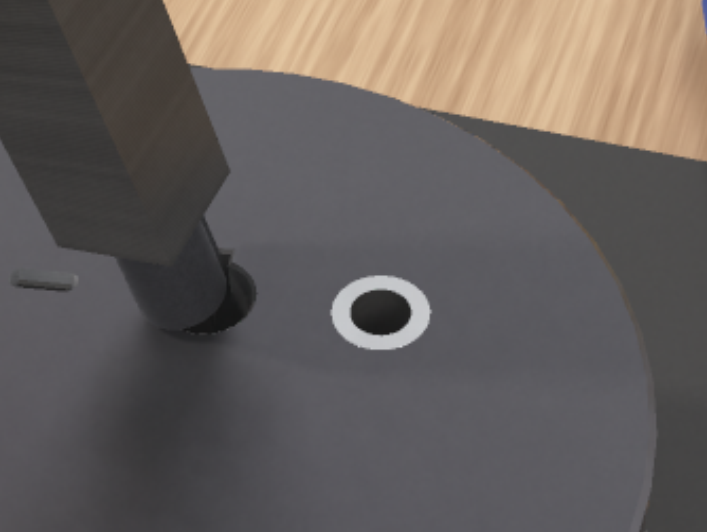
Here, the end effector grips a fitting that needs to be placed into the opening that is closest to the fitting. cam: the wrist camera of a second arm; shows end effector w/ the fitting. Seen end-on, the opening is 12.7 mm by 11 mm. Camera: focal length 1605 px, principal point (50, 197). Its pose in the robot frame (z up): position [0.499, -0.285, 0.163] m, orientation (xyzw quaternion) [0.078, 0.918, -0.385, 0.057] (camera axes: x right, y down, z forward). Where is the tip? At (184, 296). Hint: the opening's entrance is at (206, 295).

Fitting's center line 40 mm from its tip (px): (63, 37)
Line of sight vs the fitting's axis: 46 deg
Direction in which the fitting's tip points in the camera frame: [0.36, 0.70, 0.62]
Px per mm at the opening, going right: 8.5
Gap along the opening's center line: 1.9 mm
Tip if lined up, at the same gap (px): (204, 285)
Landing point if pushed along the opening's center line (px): (186, 306)

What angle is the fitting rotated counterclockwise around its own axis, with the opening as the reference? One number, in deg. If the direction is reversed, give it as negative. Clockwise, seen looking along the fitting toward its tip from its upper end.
-15

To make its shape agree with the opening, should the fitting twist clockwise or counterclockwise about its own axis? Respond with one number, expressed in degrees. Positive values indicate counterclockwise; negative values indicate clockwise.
15

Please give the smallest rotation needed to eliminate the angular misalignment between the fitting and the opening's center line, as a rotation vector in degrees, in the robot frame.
[-4, -11, 0]

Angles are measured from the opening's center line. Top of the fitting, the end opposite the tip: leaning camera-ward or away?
Away

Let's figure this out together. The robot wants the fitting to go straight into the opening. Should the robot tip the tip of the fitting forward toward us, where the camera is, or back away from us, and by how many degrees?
Back away from us, 4 degrees.

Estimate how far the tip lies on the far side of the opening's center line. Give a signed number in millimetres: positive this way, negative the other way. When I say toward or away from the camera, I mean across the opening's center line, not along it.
-1.3

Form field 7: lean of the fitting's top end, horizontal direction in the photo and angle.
Left, 11°

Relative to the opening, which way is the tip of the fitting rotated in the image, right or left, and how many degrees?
Right, 11 degrees

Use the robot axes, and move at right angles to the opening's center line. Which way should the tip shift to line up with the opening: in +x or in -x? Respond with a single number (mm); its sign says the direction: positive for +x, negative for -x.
-2.6
